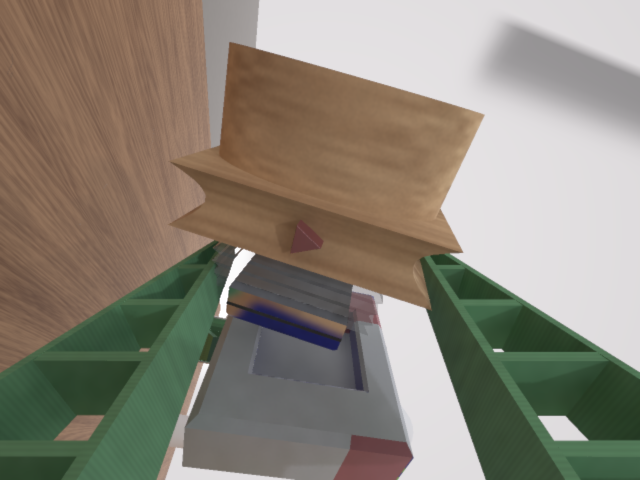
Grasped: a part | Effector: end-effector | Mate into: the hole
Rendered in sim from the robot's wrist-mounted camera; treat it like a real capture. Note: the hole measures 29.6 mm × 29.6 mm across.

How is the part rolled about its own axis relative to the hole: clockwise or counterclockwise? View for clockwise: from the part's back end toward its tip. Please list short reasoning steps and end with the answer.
Across its tip, its midline runs from [250, 284] to [340, 313]
Matched to the hole, that would run from [247, 289] to [340, 307]
So it's rolled about 11° clockwise
=> Clockwise
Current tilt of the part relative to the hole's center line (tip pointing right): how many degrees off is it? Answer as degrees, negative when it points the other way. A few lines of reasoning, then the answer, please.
Tip at [294, 298]
50 mm back along its center line: [343, 121]
If it were straight, that would be at [343, 121]
The difference has a component of 0.0 px right
At about 4.67 px/mm, that's 0.0 / 4.67 = 0.0 mm
Its back end leans asin(0.0 / 50) = 0° that way
=> 0
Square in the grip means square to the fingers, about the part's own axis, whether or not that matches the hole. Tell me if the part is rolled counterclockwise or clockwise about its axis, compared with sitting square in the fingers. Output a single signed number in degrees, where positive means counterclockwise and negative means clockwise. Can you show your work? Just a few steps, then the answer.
Across its tip, its midline runs from [250, 284] to [340, 313]
Square in the fingers, that would run from [247, 289] to [340, 307]
So it's rolled about 11° clockwise
=> -11
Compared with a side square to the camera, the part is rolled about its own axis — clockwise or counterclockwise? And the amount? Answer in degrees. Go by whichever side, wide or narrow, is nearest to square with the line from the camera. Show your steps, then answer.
Across its tip, its midline runs from [250, 284] to [340, 313]
Square to the camera, that would run from [248, 286] to [340, 311]
So it's rolled about 5° clockwise
=> 5 deg clockwise
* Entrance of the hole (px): [311, 335]
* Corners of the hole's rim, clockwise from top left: [269, 293], [353, 310], [364, 388], [252, 370]
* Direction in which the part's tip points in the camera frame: [-0.25, 0.86, 0.45]
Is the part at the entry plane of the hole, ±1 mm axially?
No
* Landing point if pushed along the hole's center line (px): [287, 324]
